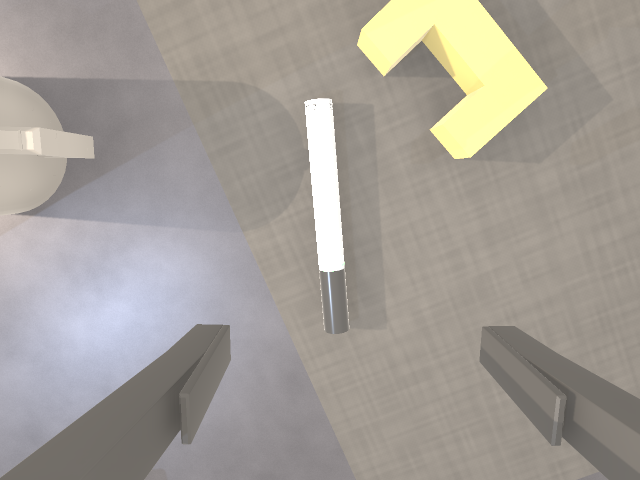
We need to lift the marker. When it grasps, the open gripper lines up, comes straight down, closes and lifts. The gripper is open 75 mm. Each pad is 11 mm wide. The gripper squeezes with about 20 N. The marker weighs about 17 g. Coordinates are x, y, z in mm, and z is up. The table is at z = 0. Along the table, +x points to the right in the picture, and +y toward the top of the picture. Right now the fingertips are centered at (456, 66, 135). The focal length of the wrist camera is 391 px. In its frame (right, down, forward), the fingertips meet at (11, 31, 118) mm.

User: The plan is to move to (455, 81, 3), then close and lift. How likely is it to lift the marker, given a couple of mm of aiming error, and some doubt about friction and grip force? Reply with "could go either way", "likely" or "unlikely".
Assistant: likely

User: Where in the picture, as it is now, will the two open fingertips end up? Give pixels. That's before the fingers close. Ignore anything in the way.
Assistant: (273, 229) and (393, 230)

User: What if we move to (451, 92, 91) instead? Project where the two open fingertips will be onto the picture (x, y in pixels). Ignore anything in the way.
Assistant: (238, 234) and (425, 235)

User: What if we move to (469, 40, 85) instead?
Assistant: (286, 349) and (457, 350)
